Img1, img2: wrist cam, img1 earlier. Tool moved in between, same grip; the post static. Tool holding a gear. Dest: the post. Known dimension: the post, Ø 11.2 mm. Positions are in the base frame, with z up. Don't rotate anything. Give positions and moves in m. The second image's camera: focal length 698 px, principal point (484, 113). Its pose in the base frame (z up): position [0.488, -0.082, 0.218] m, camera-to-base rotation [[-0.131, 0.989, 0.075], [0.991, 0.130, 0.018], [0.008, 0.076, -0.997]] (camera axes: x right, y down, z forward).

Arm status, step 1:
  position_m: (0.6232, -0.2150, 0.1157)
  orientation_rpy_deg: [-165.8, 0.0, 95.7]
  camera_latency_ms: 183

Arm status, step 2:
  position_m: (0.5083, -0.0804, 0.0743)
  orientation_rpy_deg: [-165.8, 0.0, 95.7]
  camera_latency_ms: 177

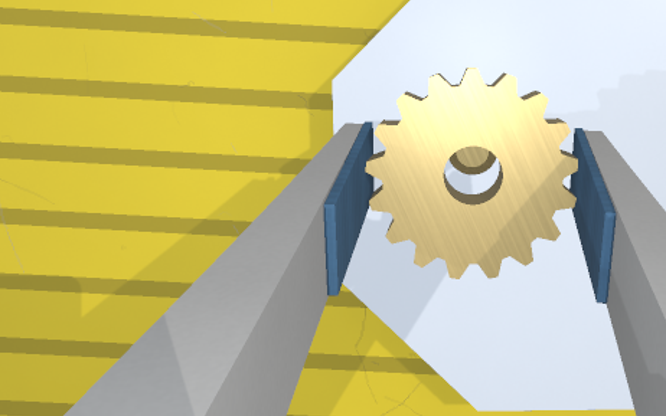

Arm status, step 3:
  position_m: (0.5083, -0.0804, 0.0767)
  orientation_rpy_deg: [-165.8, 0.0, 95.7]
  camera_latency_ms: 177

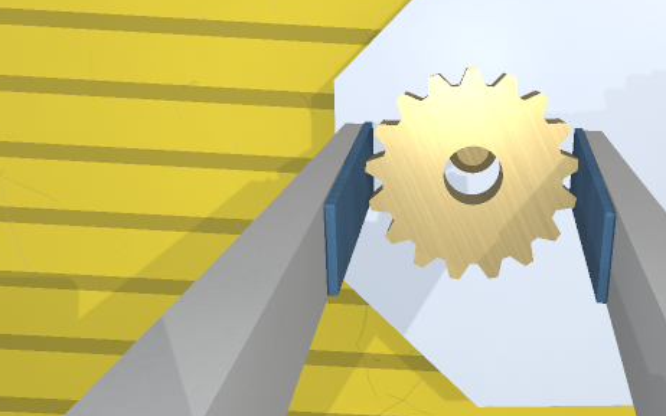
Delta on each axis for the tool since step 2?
(0.0000, 0.0000, 0.0024)
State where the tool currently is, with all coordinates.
(0.5083, -0.0804, 0.0767)
